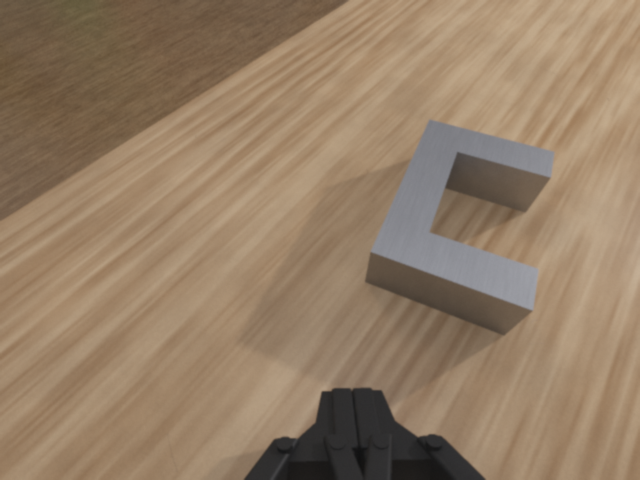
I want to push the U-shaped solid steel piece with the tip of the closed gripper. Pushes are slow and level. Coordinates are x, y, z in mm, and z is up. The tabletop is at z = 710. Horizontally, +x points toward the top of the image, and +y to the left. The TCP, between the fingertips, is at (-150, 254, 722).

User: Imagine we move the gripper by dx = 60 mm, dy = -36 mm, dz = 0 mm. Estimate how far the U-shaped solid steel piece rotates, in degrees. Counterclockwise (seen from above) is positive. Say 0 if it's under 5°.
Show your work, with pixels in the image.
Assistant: The push goes from (351, 403) to (425, 258).
In the image, it goes mostly up.
The center of mass is at (448, 210).
The push's line passes through the center of mass.
Pushing up, through the center of mass, slides it with almost no turn.
Answer: 0
